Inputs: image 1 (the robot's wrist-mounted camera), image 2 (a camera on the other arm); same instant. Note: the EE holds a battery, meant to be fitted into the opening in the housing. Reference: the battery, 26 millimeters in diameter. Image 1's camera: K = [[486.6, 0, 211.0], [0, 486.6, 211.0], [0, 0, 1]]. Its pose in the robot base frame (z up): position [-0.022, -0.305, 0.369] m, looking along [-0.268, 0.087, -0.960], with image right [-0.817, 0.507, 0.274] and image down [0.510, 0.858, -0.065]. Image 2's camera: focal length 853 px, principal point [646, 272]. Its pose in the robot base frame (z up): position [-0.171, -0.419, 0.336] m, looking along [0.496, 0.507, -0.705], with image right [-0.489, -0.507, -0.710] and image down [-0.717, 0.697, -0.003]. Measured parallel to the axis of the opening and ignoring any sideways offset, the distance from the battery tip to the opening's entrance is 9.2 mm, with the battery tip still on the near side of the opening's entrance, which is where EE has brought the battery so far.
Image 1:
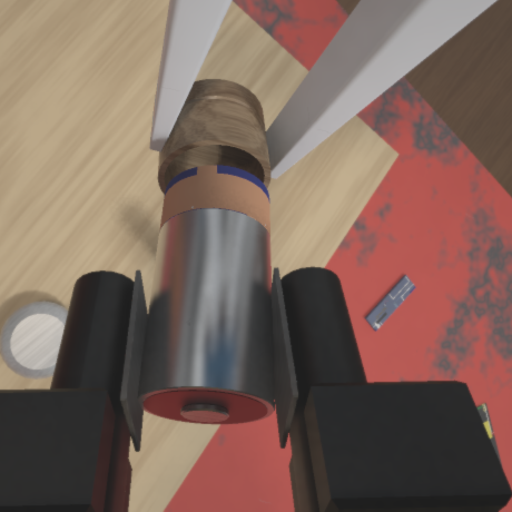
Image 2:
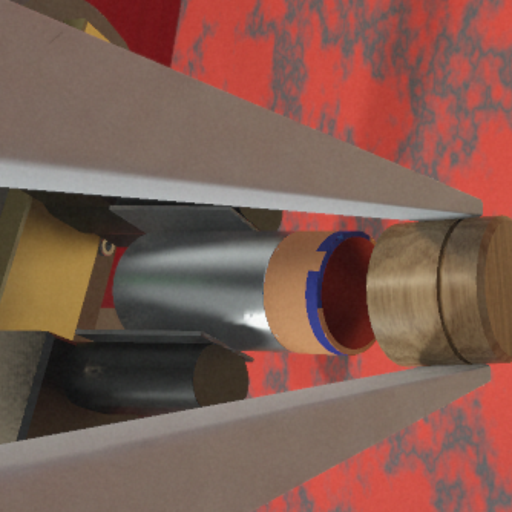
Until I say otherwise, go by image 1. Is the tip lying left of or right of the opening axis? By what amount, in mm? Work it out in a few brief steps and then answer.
Tip at [217, 198], opening at [214, 179]
Gap along the axis ≈ 9.2 mm
Pushed straight in, it lands at [215, 170]
Its miss has a component of 1.7 px right
Scale that way ≈ 3.81 px/mm
Offset = 1.7 / 3.81 = 0.4 mm
Answer: Right, 0.4 mm

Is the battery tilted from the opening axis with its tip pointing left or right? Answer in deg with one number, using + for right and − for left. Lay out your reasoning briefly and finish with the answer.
Tip at [217, 198]
50 mm back along its center line: [205, 409]
If it were straight, that would be at [225, 409]
The difference has a component of 20.2 px left
At about 5.33 px/mm, that's 20.2 / 5.33 = 3.8 mm
Its rear end leans asin(3.8 / 50) = 4° that way, so its tip points right
Answer: 4

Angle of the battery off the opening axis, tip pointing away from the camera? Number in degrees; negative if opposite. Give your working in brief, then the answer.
If it were straight, the battery would be seen about 52° from end-on
It's seen about 52° from end-on
Its rear end leans 52 - 52 = 0°
Answer: 0

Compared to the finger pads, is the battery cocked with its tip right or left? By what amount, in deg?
Right, 4°

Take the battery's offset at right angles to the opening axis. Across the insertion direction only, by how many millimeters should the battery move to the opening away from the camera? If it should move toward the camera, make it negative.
+3.7 mm

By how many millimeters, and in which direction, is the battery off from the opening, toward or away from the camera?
3.7 mm toward the camera
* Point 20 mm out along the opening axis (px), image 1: [216, 243]
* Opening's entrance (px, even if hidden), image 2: [406, 294]
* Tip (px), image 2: [357, 292]
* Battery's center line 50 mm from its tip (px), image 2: [161, 288]
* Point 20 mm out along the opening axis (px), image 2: [322, 299]
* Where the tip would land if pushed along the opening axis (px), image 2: [397, 290]

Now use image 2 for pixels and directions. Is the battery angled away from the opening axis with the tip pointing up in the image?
No

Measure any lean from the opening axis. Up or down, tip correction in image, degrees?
Up 4°
